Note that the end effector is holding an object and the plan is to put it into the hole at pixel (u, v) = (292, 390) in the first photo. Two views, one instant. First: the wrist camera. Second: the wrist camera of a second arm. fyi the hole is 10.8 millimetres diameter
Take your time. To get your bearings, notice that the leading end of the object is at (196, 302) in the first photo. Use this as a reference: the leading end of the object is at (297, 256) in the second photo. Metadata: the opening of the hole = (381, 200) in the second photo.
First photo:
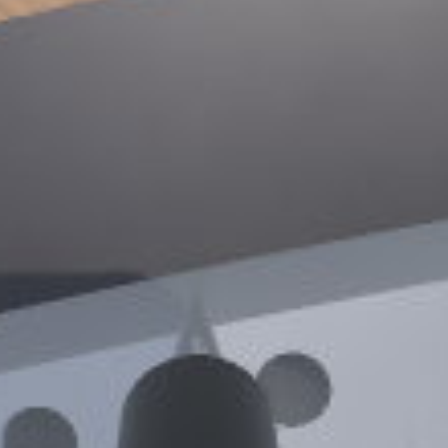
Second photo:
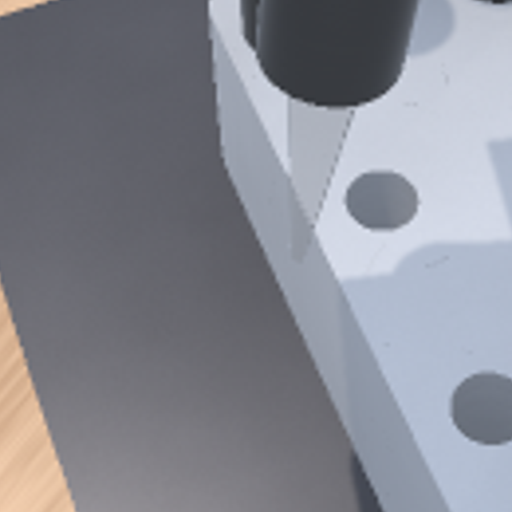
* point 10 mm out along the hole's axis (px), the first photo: (296, 411)
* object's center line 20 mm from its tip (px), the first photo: (197, 357)
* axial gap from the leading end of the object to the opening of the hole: 9.3 mm
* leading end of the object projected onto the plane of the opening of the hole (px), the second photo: (298, 291)
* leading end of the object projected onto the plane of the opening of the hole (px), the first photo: (196, 287)

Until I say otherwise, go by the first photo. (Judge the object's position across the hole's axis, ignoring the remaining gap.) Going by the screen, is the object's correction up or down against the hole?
The correction is down on the screen.

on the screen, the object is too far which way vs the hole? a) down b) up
b

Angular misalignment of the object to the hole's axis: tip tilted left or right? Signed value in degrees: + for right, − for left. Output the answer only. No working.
0

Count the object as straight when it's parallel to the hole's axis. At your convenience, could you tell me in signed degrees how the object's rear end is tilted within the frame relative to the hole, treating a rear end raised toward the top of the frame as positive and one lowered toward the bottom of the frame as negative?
-6°

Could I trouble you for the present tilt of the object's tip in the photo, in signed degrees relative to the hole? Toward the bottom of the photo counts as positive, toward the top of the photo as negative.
-6°

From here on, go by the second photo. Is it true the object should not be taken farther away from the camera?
No
